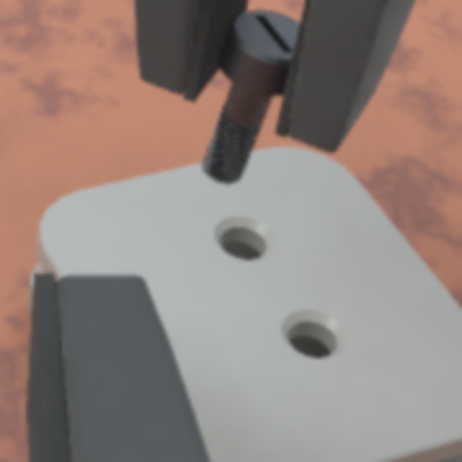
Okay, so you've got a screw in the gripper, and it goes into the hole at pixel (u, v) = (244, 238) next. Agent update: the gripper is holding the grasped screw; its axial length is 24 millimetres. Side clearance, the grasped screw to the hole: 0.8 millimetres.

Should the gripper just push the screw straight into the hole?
No. Swing the screw's back end 4 degrees left and 2 degrees to the near side, pivoting on its tip. Move the screw 5.9 mm right and 20.9 mm to the far side. Then slide it straight in.
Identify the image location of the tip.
(221,170)
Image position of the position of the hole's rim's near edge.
(240,253)
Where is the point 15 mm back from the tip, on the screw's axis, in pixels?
(253,87)
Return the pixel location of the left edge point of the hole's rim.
(221,231)
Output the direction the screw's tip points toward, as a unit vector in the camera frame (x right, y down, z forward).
[-0.16, 0.69, 0.71]
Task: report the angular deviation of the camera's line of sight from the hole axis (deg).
47
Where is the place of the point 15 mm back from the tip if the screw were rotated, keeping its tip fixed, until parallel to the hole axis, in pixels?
(244,87)
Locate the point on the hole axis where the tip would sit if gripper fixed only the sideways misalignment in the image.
(287,91)
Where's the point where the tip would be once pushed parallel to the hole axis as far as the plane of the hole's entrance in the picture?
(182,318)
